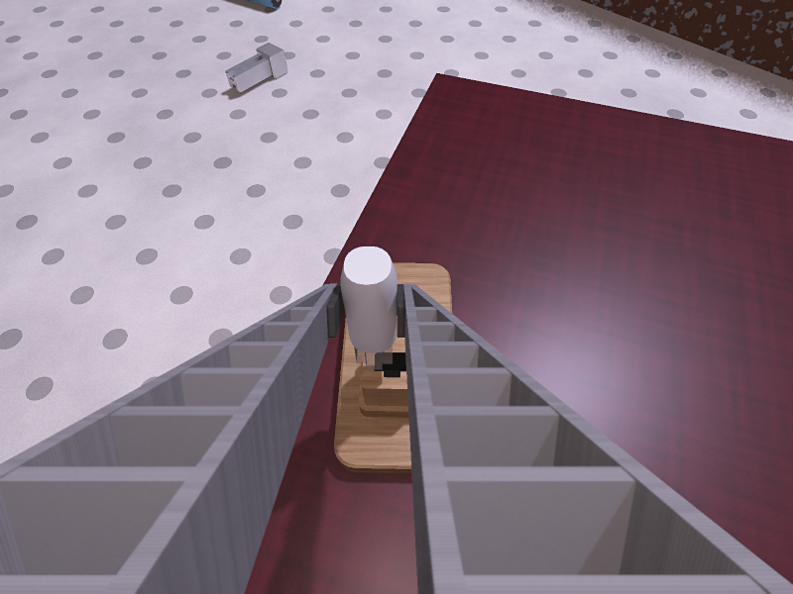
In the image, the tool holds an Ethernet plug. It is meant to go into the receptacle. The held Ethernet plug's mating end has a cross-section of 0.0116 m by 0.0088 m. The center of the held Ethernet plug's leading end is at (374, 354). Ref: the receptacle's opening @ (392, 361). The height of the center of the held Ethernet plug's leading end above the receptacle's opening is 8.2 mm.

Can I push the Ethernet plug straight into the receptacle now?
Not yet. Move the Ethernet plug 5.8 mm right and 1.1 mm away from the camera. Then guide it straight in.
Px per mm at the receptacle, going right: 2.9
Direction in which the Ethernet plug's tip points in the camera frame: [0.00, 0.55, 0.84]
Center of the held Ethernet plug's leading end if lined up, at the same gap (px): (392, 351)
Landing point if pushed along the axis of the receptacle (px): (375, 365)
